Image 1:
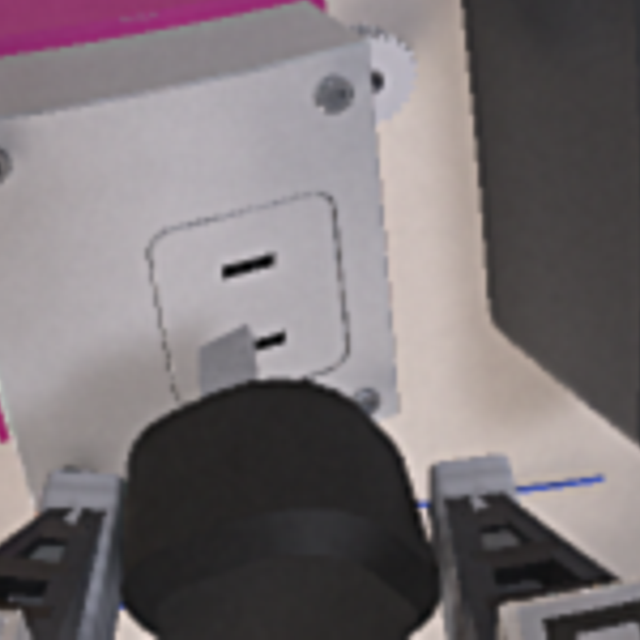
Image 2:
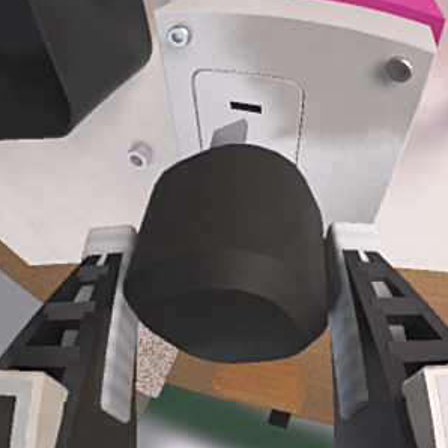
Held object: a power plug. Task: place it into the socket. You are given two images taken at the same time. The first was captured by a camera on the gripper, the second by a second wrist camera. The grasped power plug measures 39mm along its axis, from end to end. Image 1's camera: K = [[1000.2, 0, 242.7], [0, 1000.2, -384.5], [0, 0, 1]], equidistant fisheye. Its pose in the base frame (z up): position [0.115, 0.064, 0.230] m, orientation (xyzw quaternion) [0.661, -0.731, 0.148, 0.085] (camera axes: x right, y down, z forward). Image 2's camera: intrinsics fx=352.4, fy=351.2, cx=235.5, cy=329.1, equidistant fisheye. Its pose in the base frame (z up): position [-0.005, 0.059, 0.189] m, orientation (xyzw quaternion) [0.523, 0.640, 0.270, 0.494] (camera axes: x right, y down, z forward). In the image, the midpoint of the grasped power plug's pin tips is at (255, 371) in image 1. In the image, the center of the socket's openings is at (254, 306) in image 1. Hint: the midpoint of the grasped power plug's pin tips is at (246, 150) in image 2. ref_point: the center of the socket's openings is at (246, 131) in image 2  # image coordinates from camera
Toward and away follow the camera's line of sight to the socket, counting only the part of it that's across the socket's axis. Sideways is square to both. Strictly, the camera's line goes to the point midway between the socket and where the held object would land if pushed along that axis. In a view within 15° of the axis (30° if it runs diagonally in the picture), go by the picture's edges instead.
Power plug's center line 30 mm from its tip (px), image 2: (231, 277)
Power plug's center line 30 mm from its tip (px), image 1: (279, 558)
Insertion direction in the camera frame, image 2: [0.35, -0.86, 0.37]
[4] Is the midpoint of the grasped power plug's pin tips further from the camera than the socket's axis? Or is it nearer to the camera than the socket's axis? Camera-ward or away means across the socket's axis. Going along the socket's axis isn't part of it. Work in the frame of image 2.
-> Nearer
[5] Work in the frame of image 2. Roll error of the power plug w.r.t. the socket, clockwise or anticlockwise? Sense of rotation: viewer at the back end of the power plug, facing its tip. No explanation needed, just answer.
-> Anticlockwise
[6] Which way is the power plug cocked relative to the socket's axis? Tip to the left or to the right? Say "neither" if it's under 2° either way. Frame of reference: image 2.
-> Left
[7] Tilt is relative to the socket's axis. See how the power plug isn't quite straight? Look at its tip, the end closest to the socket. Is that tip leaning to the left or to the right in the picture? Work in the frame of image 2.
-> Left
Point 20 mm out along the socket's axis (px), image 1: (317, 394)
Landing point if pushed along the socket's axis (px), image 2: (262, 125)
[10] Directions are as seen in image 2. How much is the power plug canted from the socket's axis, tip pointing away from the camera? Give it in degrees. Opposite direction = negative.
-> +8
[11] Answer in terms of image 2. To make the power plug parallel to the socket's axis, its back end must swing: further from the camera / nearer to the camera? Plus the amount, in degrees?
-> Further, 8°
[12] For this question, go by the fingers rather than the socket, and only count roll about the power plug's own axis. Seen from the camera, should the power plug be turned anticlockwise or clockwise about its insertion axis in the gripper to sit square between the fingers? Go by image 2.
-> Clockwise
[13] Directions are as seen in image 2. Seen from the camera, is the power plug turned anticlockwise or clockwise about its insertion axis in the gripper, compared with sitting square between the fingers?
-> Anticlockwise
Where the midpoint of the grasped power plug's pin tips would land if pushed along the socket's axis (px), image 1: (228, 328)
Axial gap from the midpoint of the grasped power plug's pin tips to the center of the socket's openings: 9.9 mm
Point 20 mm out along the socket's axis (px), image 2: (209, 188)
